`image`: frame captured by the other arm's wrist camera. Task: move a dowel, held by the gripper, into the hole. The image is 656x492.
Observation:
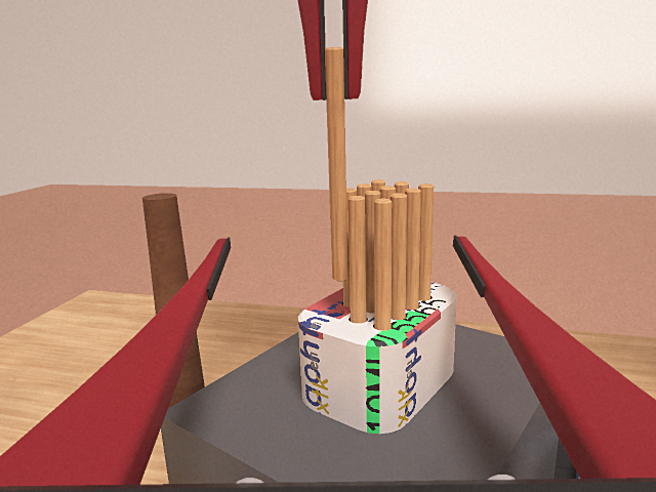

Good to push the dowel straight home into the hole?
Not yet. Swing the dowel's tail end 6.3 degrees to the far side, pivoting on its leading end. Shift the dowel 2.0 mm left and 2.3 mm to the far side. Then push it straight in.
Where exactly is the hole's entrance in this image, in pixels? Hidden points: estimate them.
(335, 312)
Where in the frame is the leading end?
(340, 278)
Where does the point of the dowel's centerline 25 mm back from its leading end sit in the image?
(338, 208)
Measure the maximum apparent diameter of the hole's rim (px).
19
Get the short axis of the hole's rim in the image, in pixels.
8
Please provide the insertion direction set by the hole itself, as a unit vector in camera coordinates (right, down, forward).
[0.03, 0.96, 0.29]
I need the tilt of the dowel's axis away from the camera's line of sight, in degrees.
63.1
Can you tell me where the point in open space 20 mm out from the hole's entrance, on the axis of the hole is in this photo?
(333, 258)
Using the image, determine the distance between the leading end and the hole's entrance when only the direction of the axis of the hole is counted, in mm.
13.7
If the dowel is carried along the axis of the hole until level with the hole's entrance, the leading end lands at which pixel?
(341, 315)
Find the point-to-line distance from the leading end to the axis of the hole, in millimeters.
3.1
